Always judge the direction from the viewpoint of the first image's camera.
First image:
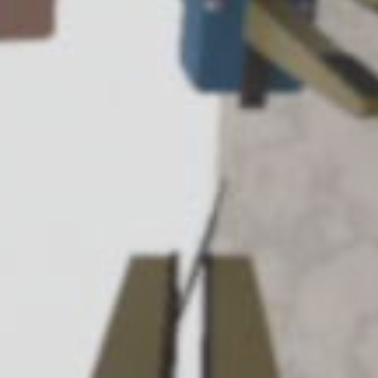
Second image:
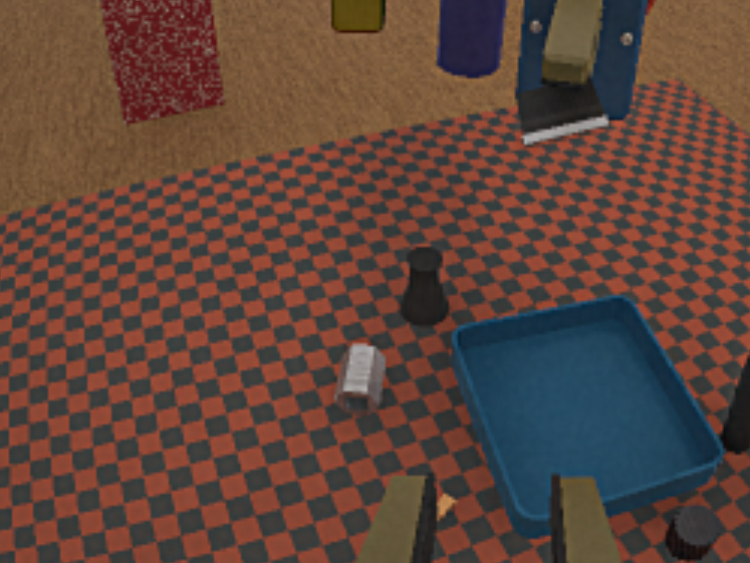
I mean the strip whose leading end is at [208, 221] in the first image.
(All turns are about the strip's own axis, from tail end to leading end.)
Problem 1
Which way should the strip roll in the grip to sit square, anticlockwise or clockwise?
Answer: Anticlockwise
